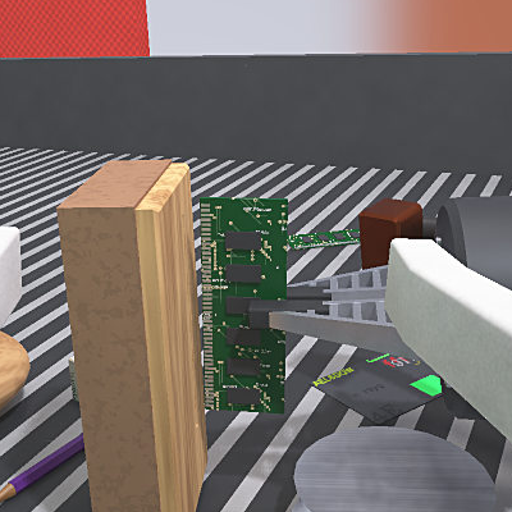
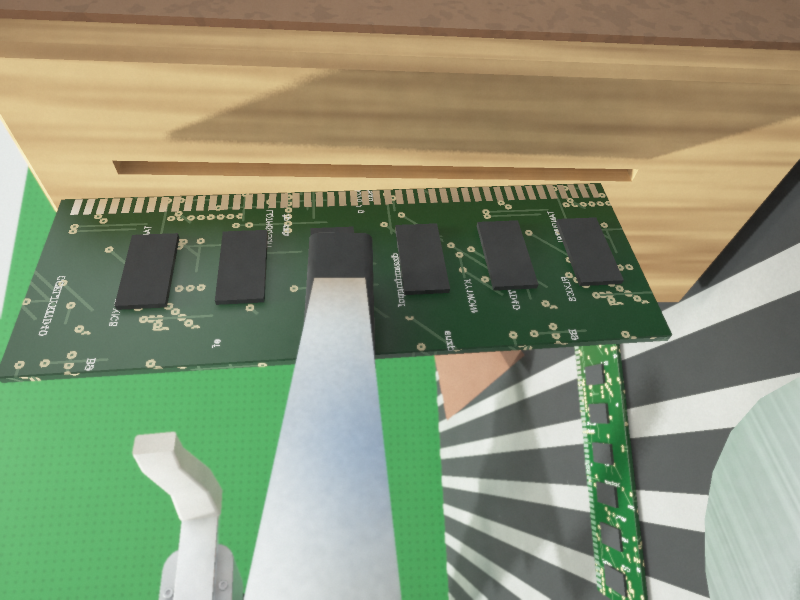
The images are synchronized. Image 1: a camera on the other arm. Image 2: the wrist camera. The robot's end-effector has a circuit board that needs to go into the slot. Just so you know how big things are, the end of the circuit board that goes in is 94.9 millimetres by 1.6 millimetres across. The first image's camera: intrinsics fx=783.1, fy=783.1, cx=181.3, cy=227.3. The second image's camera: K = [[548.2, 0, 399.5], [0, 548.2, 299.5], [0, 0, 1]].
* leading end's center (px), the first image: (202, 308)
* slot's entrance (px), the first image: (190, 324)
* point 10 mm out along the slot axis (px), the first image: (214, 325)
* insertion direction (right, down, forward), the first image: [-0.98, 0.01, 0.19]
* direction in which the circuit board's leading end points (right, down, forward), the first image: [-0.99, -0.02, 0.16]
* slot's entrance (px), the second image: (387, 171)
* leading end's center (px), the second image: (345, 193)
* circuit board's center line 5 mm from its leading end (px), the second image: (346, 213)
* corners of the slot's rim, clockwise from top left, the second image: (118, 160), (633, 169), (626, 181), (124, 174)
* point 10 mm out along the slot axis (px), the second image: (390, 210)
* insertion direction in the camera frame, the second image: [-0.07, -0.81, 0.58]
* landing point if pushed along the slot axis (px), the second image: (344, 172)
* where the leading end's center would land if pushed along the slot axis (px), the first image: (189, 307)
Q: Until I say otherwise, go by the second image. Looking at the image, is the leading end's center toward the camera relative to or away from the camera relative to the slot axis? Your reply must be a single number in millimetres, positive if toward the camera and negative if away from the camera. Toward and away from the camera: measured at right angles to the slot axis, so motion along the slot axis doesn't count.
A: +0.1
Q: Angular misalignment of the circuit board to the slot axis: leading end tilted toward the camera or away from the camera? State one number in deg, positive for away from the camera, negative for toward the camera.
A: +1
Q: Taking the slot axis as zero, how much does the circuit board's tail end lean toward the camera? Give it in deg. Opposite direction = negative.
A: +1
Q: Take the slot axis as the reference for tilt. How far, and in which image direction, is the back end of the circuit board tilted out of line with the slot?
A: 2° to the right
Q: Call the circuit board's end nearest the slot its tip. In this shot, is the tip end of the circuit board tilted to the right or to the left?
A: It's tilted to the left.
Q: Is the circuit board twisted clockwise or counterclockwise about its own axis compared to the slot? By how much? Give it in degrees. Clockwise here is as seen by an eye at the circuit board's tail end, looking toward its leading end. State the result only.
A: counterclockwise, 1 deg
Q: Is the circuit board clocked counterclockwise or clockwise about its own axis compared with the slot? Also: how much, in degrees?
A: counterclockwise, 1 deg
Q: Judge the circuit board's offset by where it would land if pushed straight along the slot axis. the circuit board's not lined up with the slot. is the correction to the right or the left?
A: to the right
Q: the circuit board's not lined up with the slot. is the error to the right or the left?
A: to the left
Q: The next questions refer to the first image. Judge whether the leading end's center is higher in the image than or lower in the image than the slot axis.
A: higher
